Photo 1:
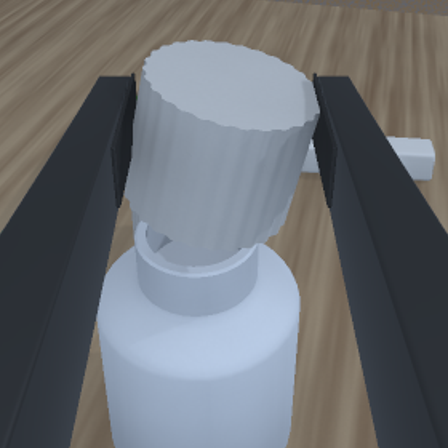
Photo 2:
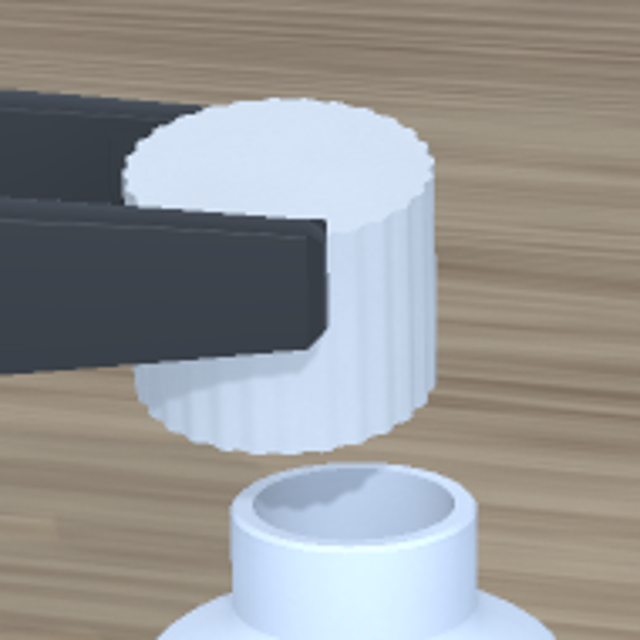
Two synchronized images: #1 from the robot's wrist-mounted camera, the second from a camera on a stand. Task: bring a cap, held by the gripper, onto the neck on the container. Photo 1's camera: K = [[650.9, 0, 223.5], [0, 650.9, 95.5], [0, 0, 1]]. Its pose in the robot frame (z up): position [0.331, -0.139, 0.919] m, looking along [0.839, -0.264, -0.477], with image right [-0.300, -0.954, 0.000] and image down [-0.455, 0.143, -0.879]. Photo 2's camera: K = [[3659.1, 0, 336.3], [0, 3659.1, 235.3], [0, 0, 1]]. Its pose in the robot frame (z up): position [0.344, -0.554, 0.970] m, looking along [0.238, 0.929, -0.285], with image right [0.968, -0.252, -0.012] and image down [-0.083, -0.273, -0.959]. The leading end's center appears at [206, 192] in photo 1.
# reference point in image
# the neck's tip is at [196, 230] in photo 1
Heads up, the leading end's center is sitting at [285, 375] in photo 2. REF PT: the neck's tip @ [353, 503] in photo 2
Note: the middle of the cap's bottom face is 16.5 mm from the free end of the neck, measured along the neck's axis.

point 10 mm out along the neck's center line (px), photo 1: [195, 195]
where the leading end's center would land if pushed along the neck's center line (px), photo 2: [288, 510]
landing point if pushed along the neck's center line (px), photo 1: [207, 253]
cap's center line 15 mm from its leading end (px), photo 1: [220, 132]
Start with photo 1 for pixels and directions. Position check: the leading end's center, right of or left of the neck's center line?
right
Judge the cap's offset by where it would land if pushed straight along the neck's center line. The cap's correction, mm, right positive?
-2.2 mm
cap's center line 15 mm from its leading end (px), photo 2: [281, 260]
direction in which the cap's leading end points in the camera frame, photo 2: [0.02, 0.88, 0.48]
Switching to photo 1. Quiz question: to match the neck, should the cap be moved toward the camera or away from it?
Away from it
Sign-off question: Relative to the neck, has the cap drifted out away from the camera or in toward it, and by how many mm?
In toward the camera, 7.6 mm
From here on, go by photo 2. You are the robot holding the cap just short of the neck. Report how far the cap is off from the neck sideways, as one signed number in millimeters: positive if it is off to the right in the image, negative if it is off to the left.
-7.6 mm
